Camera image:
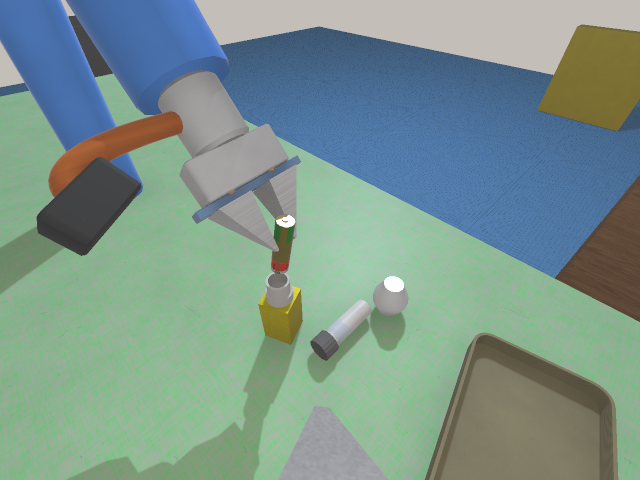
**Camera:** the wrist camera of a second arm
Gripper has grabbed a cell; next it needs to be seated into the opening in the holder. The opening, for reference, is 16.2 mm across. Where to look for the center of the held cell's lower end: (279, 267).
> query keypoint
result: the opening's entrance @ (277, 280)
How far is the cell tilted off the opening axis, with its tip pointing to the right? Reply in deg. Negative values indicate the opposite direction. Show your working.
Tip at (279, 267)
50 mm back along its center line: (285, 220)
If it were straight, that would be at (273, 220)
The difference has a component of 11.8 px to the right
At about 1.44 px/mm, that's 11.8 / 1.44 = 8.2 mm
Its upper end leans asin(8.2 / 50) = 9° that way, so its tip points to the left
=> -9

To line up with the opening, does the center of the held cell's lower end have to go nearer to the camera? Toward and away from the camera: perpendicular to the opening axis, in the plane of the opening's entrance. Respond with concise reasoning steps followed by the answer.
Tip at (279, 267), opening at (277, 280)
Gap along the axis ≈ 12.2 mm
Pushed straight in, it lands at (280, 277)
Its miss has a component of 2.3 px further from the camera
Scale that way ≈ 0.93 px/mm
Offset = 2.3 / 0.93 = 2.5 mm
=> yes

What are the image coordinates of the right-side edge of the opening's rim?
(287, 278)

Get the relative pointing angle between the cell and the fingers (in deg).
50

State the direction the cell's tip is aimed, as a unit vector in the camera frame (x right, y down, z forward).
[-0.17, 0.72, 0.67]

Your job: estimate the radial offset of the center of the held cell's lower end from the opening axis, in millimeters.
3.8
